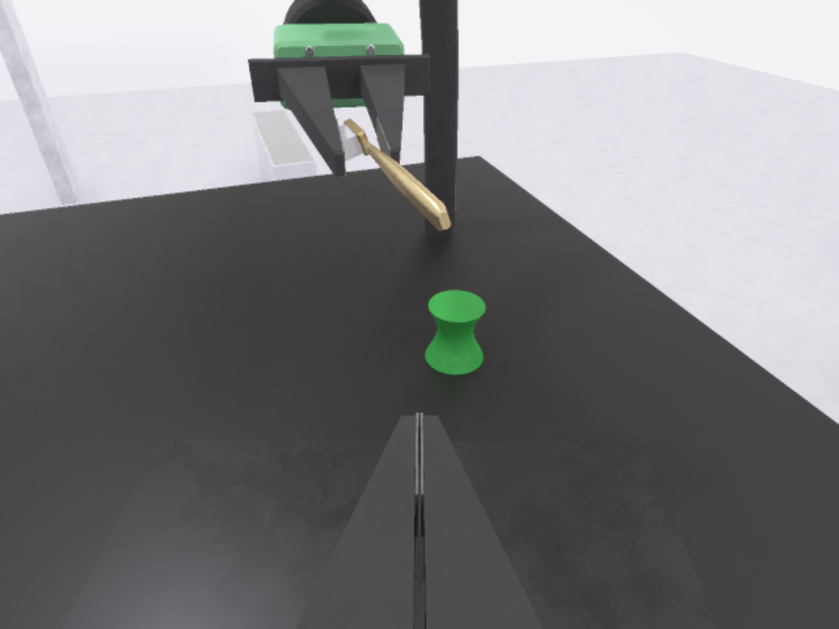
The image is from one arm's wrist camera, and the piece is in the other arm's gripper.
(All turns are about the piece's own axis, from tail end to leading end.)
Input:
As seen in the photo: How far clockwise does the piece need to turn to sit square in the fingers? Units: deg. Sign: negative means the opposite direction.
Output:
19.7
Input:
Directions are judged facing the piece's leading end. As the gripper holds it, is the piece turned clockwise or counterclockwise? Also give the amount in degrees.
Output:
19.7° counterclockwise
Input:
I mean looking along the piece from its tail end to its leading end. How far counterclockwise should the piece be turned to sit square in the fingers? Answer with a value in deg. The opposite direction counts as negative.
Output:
19.7
